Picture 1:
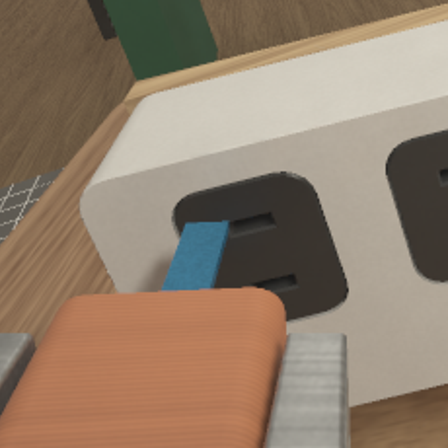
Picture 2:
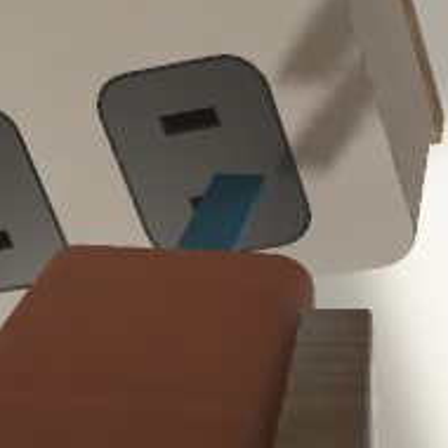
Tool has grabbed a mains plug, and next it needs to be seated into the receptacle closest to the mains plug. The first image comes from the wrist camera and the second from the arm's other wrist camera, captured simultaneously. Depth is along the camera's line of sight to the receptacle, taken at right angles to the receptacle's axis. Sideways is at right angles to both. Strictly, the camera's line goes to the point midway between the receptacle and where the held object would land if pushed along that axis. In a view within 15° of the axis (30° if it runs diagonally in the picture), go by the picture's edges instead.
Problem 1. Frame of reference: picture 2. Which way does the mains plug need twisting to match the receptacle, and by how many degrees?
Counterclockwise, 13.7°
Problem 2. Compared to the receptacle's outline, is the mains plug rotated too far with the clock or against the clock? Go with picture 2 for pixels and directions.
with
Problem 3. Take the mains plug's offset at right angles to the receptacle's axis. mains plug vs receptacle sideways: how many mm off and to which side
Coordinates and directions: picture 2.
8 mm, right
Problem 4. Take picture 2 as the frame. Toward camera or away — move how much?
1 mm toward the camera.
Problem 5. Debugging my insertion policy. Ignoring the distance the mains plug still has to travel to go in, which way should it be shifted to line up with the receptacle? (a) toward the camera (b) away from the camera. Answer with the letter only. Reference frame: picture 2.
a
